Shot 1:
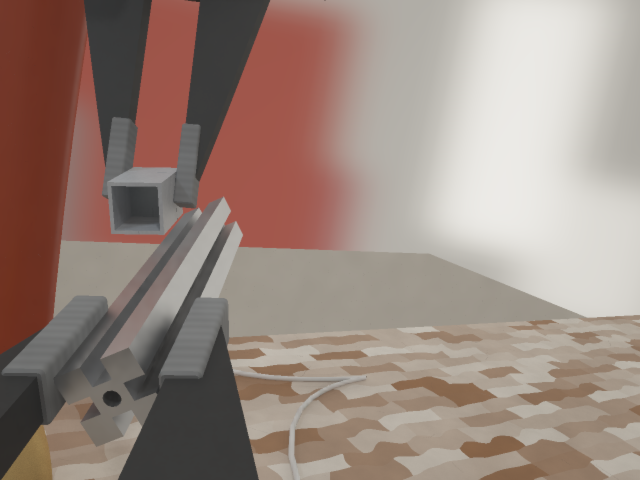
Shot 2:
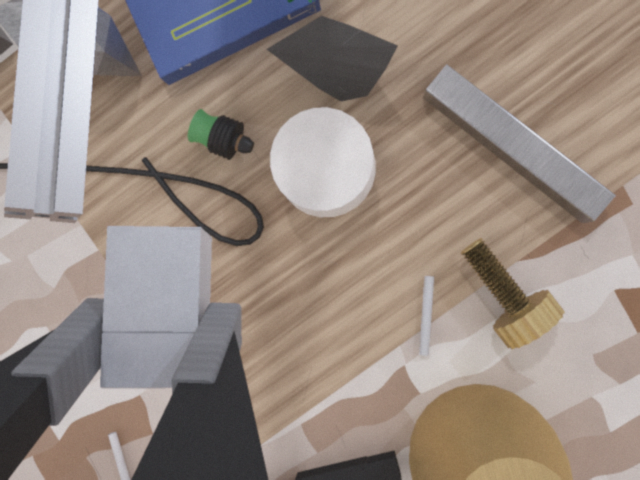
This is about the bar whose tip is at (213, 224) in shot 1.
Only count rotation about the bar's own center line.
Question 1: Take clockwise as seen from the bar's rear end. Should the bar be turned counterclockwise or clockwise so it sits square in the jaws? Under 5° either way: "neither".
clockwise
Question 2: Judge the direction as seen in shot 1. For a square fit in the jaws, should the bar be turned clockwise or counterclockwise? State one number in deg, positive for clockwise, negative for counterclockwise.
24.8
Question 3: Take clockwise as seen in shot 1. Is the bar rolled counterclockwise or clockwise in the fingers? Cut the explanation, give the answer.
counterclockwise
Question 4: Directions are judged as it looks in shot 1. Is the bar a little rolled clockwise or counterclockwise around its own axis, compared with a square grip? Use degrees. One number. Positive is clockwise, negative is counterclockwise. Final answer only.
-24.8
